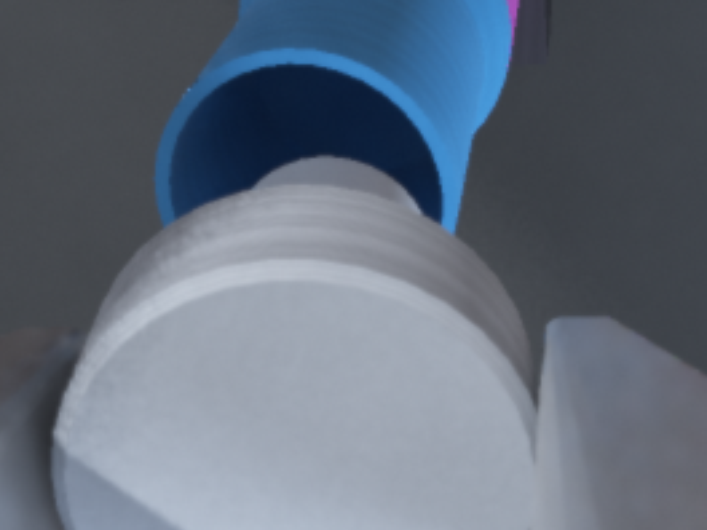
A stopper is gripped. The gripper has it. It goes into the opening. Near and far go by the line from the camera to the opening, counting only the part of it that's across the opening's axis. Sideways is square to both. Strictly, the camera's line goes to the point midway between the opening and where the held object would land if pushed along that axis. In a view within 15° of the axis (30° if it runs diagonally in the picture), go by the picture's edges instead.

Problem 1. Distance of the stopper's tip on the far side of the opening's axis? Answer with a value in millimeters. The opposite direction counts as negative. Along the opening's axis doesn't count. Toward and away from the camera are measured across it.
3.5
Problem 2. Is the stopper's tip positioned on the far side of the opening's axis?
yes
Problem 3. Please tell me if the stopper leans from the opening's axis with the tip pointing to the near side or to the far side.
far side
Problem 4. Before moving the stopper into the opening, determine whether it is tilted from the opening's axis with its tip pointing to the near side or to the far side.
far side
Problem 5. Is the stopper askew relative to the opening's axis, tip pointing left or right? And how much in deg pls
left, 5 degrees
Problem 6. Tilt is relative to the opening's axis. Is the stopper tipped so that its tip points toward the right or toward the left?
Its tip points toward the left.
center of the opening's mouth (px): [306, 198]
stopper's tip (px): [331, 252]
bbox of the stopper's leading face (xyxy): [230, 157, 431, 342]
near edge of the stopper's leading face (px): [366, 164]
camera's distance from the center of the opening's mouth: 14.4 cm
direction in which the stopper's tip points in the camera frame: [-0.11, -0.51, 0.85]
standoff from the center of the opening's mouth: 1.0 mm
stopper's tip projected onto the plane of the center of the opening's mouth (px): [333, 248]
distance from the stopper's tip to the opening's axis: 5.2 mm
